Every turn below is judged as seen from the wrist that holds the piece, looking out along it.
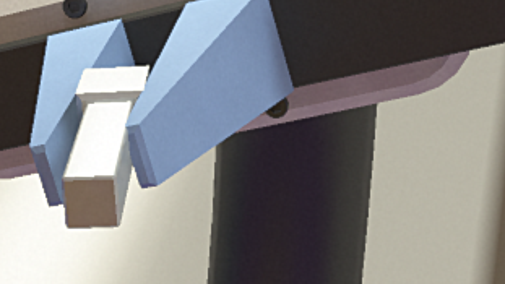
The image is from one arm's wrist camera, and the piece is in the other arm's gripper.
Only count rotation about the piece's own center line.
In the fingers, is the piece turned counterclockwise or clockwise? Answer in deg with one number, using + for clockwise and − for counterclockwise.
-12

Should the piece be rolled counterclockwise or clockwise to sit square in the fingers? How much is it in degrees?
clockwise, 12°
